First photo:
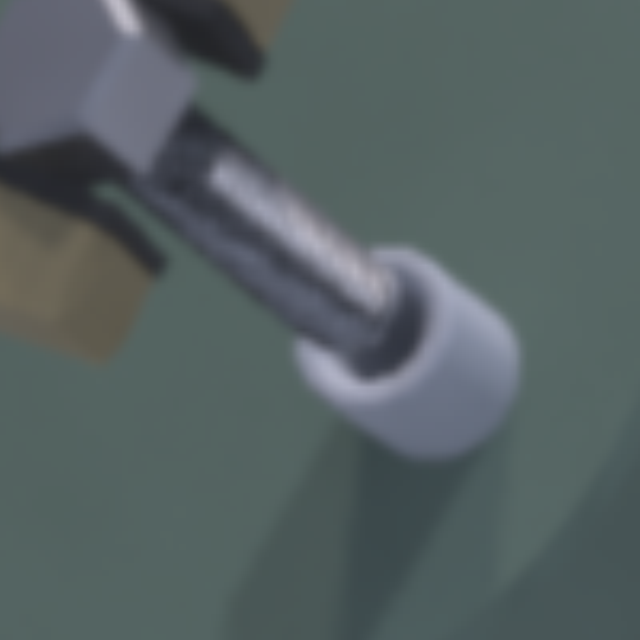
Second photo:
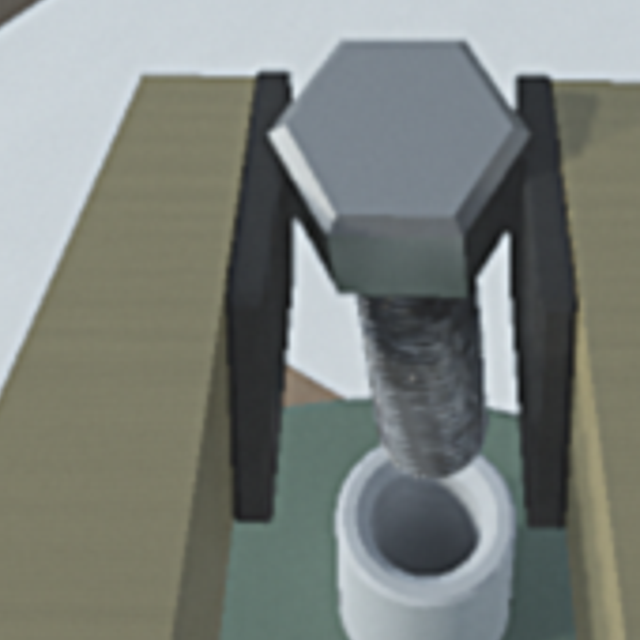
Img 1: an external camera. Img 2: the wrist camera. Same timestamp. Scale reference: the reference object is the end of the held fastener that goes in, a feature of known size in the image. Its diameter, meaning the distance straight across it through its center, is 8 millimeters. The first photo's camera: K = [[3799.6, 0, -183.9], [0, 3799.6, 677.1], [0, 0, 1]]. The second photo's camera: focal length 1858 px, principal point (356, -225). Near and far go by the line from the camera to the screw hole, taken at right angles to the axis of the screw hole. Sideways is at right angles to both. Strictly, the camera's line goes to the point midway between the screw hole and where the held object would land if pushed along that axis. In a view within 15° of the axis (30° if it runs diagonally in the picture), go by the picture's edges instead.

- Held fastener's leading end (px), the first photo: (352, 308)
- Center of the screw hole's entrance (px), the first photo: (371, 327)
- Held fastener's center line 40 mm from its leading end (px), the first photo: (47, 55)
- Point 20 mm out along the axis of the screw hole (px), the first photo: (249, 237)
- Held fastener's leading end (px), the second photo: (433, 426)
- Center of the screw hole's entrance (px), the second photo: (426, 515)
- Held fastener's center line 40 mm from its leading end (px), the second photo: (398, 128)
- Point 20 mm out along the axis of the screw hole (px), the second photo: (430, 365)
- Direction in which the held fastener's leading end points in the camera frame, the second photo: [0.08, 0.67, 0.74]
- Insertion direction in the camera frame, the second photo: [0.01, 0.75, 0.66]
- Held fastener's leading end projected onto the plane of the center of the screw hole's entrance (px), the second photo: (431, 481)
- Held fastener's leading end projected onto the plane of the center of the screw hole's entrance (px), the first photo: (397, 342)
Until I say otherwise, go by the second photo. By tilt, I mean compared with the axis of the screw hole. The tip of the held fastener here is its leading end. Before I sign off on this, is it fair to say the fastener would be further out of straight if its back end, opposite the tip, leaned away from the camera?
No
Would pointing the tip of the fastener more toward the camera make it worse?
No
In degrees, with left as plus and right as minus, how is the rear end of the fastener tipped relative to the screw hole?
+3°
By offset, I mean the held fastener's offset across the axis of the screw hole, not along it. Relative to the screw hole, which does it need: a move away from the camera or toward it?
toward
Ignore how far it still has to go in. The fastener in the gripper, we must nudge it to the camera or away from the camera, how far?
To the camera, 2.6 mm.
